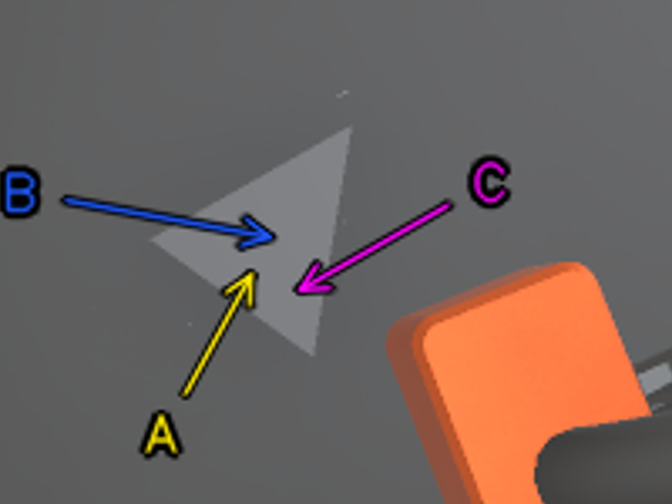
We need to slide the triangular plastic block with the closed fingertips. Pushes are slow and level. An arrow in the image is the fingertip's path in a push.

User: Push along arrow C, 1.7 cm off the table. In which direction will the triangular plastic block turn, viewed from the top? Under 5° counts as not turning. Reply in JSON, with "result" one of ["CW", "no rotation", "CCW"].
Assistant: {"result": "CW"}

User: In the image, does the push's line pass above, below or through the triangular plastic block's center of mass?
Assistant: Below it

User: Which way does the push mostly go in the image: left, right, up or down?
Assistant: left

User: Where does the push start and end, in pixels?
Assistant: From (448, 205) to (300, 289)
